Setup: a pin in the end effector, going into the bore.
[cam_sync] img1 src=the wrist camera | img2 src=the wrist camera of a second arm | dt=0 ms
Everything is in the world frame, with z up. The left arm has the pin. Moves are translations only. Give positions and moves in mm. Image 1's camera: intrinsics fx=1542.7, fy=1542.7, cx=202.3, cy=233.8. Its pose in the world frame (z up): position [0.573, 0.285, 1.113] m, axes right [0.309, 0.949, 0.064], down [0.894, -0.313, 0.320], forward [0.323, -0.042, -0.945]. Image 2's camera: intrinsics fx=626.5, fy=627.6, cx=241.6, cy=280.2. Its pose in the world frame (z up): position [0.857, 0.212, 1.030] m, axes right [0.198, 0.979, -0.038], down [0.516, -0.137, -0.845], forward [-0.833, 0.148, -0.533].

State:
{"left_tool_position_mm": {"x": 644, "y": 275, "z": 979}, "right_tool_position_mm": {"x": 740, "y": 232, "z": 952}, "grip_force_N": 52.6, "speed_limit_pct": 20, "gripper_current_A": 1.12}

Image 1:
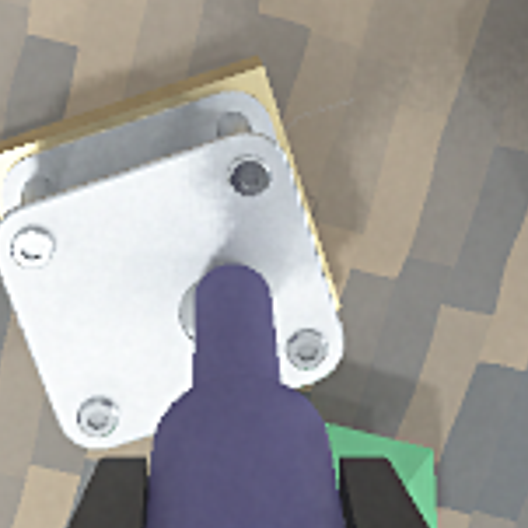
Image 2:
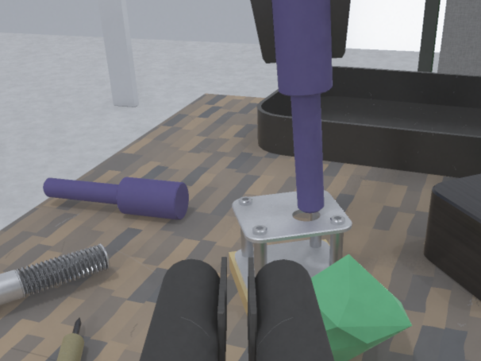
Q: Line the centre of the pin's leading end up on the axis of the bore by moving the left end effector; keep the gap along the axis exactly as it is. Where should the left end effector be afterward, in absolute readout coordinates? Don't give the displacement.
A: {"x": 646, "y": 273, "z": 979}
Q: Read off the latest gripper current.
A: 1.12 A
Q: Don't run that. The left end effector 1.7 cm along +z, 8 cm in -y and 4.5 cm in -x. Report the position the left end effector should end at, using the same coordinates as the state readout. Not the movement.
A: {"x": 599, "y": 195, "z": 996}
